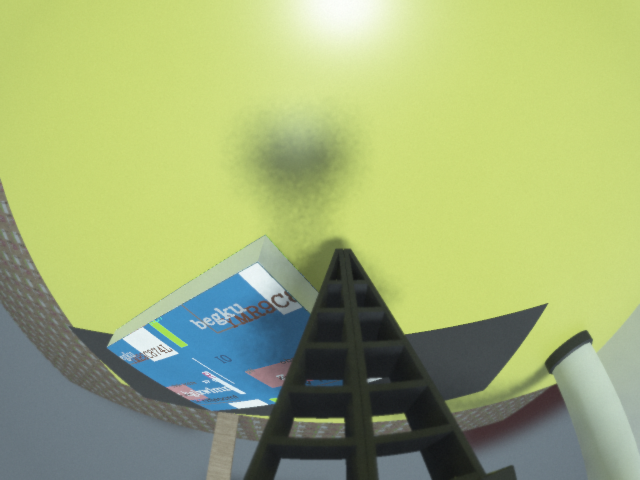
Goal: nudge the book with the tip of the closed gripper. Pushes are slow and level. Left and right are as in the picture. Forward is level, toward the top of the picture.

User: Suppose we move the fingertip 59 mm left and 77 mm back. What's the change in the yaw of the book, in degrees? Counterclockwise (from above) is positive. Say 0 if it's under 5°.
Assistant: 0
